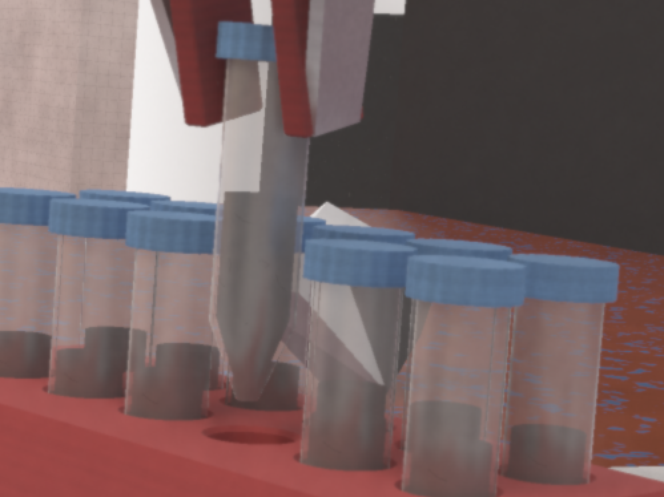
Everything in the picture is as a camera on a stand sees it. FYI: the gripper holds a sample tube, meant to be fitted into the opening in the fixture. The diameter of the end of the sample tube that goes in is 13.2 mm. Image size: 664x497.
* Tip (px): (246, 399)
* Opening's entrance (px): (251, 434)
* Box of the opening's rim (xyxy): [206, 426, 295, 443]
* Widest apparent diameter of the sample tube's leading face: 22 px
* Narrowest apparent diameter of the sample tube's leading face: 4 px
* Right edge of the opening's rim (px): (295, 437)
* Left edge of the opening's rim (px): (206, 432)
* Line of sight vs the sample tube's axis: 80°
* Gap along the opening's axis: 0.0057 m
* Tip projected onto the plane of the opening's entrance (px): (244, 435)
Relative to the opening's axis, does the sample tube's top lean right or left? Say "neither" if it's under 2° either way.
neither
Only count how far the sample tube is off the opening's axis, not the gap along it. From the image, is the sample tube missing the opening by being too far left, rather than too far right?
Yes
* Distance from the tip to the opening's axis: 0.0016 m
